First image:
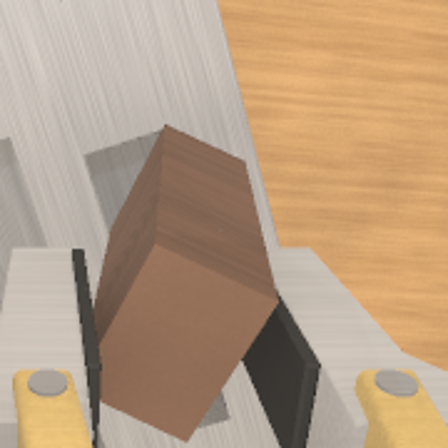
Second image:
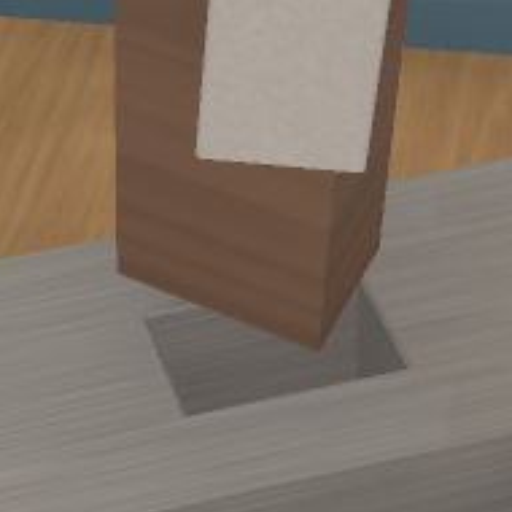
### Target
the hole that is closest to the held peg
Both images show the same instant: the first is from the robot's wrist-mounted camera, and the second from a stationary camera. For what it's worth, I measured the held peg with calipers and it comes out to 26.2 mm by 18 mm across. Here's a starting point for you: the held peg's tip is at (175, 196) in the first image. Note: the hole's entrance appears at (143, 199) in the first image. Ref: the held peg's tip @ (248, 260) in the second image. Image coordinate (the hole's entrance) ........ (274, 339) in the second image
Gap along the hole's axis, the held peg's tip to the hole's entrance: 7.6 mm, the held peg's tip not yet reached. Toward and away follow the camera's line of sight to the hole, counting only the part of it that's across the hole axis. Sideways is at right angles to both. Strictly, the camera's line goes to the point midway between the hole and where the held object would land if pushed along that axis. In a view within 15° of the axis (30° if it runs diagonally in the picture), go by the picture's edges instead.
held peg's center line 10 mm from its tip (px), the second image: (251, 203)
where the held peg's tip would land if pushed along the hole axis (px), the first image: (169, 186)
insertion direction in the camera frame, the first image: [0.00, -0.28, 0.96]
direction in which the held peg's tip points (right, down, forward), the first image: [0.19, -0.35, 0.92]
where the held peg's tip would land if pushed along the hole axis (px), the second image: (250, 310)
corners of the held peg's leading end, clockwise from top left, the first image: (165, 123), (245, 161), (185, 263), (110, 228)

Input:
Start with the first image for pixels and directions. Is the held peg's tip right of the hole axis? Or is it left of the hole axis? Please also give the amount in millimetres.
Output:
6.3 mm right

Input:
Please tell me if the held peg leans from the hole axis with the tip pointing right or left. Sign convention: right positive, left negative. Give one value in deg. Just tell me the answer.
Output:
11
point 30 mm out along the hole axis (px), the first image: (167, 245)

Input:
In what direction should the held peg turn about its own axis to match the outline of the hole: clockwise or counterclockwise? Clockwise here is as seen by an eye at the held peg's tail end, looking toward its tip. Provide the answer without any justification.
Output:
counterclockwise

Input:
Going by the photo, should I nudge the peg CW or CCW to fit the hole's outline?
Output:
Nudge it 42° CCW.
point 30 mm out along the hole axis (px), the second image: (268, 132)

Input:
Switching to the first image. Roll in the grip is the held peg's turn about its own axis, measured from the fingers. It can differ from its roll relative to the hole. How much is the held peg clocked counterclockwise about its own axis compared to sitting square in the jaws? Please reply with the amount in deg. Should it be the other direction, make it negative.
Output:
-23
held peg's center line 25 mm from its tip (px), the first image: (174, 243)
